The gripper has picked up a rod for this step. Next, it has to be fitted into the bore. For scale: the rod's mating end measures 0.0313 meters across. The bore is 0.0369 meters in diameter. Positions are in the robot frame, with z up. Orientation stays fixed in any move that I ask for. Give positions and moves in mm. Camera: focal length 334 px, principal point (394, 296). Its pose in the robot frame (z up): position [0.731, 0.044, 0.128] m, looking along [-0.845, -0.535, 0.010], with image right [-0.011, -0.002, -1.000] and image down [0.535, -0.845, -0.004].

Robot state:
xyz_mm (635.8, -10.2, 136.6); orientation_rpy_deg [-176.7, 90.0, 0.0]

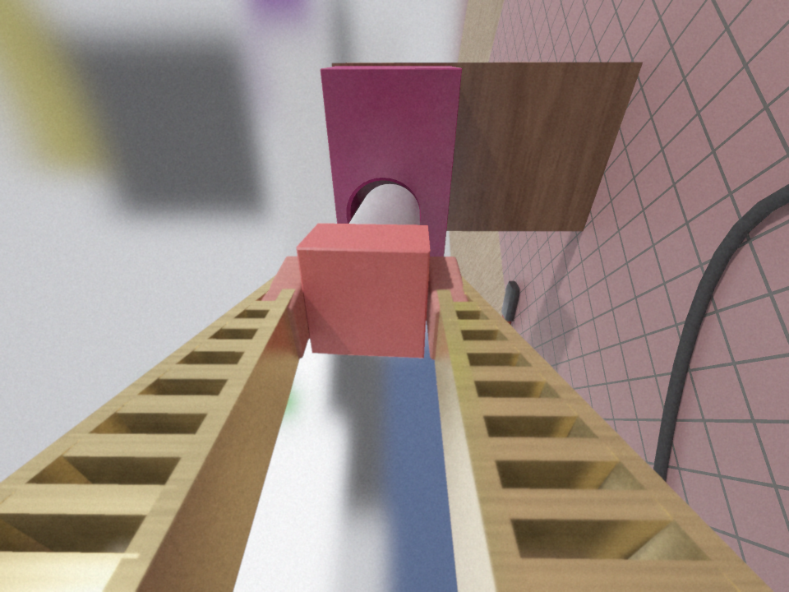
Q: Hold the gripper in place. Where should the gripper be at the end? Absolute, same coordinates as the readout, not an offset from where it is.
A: (635.8, -10.2, 136.6)
